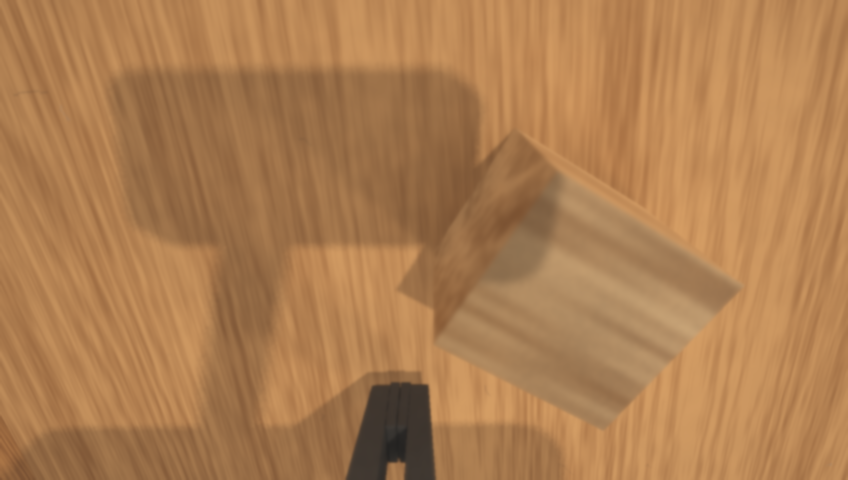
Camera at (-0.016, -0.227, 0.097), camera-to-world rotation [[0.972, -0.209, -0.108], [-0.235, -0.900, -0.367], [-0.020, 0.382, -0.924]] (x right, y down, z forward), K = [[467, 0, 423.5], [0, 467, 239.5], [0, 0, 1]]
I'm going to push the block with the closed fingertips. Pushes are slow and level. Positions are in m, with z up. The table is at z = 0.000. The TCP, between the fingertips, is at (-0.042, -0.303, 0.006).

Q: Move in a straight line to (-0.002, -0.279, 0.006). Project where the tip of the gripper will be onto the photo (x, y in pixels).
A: (550, 279)

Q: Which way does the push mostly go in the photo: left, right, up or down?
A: right

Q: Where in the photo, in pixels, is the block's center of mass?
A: (555, 265)

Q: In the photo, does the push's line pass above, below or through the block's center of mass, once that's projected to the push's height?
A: Below it

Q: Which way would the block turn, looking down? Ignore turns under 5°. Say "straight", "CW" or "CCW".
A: CCW
